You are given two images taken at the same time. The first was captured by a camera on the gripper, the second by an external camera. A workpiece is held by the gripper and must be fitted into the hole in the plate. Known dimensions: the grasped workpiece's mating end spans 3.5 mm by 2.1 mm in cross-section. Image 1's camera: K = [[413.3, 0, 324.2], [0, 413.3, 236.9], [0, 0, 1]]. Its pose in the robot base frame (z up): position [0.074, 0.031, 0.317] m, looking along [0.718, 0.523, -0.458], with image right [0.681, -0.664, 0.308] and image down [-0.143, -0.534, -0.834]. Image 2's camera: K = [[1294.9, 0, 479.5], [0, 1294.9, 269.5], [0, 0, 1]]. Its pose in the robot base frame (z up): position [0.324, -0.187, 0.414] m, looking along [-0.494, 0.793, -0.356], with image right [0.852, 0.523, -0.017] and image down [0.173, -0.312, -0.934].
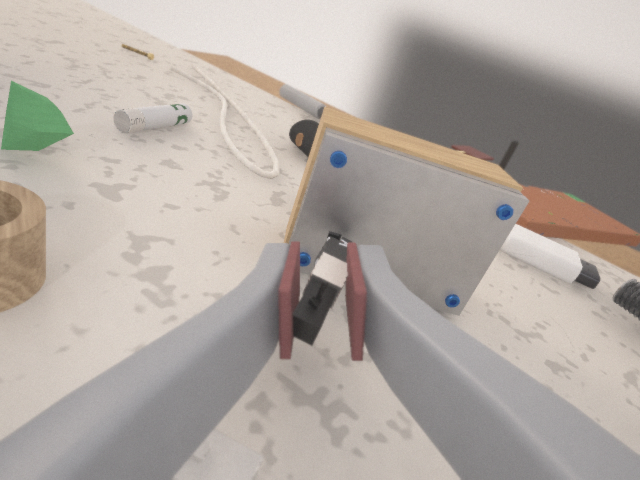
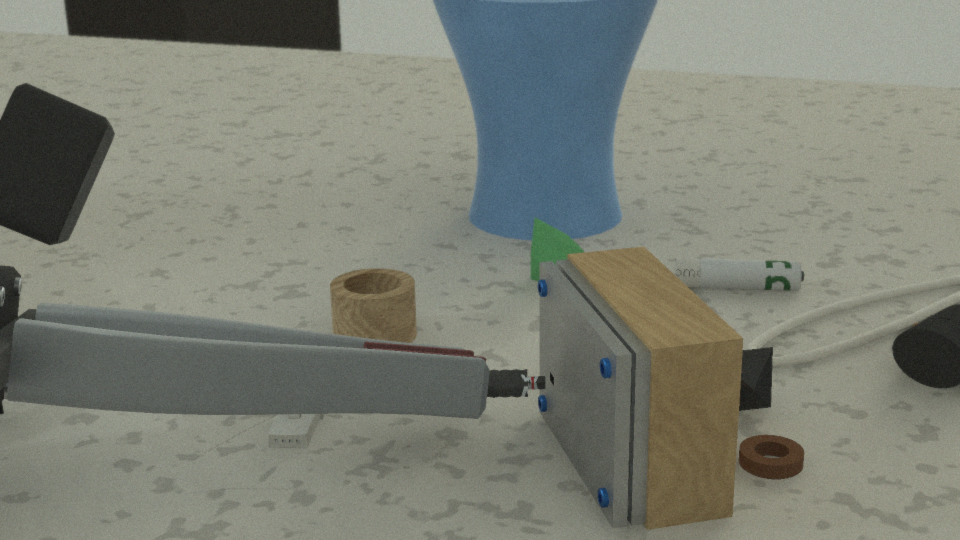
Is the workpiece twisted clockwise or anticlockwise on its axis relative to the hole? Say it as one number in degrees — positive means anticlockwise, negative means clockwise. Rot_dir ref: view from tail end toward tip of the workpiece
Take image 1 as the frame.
-3.0

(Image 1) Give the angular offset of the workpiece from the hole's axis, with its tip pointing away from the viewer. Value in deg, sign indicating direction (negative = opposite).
4.9

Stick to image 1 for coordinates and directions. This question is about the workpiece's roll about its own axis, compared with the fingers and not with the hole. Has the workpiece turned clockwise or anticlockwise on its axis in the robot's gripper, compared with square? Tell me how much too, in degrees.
20.3° clockwise

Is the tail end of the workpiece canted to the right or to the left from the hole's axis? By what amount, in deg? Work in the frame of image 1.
13.8° left

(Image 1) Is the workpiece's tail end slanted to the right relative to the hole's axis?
No
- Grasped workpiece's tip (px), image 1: (346, 241)
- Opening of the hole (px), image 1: (334, 236)
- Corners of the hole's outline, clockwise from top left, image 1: (329, 231), (341, 234), (339, 241), (327, 238)
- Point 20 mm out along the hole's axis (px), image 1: (335, 271)
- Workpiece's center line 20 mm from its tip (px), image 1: (330, 272)
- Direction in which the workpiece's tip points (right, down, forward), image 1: [0.25, -0.40, 0.88]
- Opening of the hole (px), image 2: (551, 378)
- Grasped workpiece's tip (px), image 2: (545, 382)
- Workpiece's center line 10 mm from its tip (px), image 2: (508, 383)
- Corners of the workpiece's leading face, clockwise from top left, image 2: (545, 376), (545, 382), (545, 389), (545, 382)
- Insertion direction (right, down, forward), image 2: [0.97, -0.10, 0.22]
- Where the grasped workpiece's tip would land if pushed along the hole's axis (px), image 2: (555, 381)
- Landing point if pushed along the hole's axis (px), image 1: (346, 237)

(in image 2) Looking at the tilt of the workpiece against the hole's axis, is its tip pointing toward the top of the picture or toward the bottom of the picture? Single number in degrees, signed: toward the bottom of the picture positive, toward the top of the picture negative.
6.0

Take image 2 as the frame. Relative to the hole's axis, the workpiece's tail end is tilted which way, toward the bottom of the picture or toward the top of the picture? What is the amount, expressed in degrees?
6.0° up
